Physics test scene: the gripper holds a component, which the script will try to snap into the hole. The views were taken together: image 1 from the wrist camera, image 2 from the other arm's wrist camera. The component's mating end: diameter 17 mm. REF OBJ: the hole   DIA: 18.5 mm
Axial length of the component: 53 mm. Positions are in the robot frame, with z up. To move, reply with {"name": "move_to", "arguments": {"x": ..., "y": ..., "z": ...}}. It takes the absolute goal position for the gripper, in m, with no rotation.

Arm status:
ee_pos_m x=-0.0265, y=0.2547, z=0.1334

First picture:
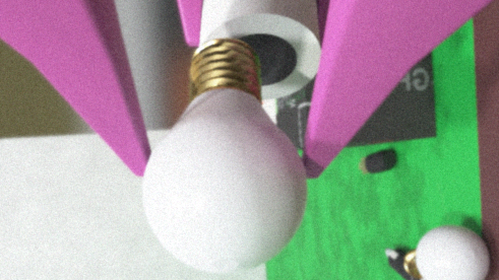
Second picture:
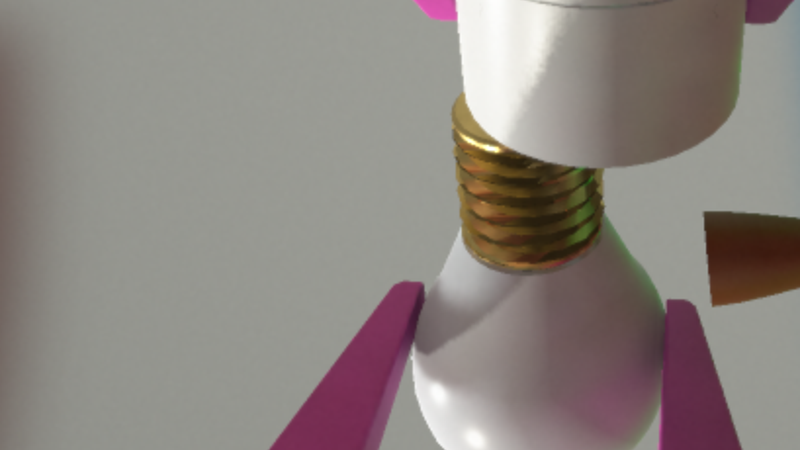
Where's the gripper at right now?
x=-0.0265, y=0.2547, z=0.1334
